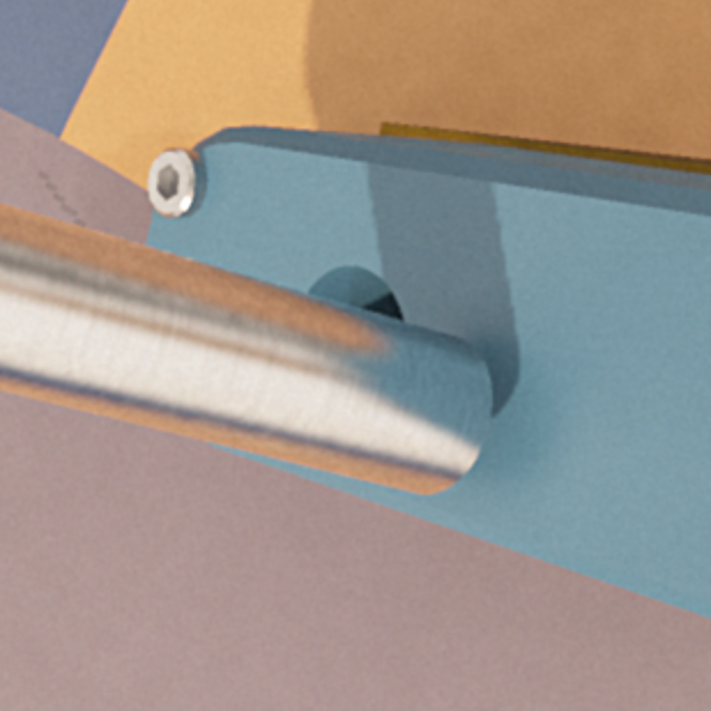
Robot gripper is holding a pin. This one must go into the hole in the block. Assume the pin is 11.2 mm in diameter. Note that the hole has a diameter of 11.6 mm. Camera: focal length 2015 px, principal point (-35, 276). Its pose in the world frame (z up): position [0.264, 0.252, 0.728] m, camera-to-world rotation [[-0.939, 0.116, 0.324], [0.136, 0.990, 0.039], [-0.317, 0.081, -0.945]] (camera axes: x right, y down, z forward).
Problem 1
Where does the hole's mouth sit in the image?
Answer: (348, 343)

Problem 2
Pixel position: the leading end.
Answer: (435, 414)

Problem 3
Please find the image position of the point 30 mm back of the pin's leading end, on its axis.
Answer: (66, 315)

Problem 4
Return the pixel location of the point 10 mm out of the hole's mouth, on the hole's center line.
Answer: (248, 343)

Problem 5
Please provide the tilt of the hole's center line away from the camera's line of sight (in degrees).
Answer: 45 degrees

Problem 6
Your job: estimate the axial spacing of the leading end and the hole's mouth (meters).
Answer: 0.0027 m

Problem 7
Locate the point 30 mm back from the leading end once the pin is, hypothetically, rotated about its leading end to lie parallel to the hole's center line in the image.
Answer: (94, 424)

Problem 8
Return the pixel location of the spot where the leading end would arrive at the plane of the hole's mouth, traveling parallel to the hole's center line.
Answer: (462, 414)

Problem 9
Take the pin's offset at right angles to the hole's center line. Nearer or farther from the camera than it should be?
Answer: nearer

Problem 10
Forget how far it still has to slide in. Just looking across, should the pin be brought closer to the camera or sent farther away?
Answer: farther away

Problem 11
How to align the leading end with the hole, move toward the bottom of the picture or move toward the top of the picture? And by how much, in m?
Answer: up, 0.0052 m

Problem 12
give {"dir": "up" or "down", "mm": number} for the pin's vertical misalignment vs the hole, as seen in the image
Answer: {"dir": "down", "mm": 5.2}

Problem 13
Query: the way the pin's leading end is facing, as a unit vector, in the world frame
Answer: [-0.65, 0.37, -0.66]

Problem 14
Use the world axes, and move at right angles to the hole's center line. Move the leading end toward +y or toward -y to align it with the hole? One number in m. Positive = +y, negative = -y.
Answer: -0.0051

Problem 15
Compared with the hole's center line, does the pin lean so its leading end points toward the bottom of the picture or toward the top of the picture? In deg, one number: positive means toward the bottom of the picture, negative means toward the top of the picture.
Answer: 13

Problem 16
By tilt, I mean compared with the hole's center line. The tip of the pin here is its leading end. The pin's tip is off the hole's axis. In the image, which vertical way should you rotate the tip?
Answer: Up

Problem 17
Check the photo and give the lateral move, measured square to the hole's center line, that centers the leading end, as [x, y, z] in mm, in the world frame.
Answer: [8.2, -5.1, -7.1]

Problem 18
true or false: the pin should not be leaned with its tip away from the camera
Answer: false

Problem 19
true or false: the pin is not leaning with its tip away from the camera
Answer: true

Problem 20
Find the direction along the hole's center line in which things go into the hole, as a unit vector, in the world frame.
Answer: [-0.59, 0.15, -0.80]
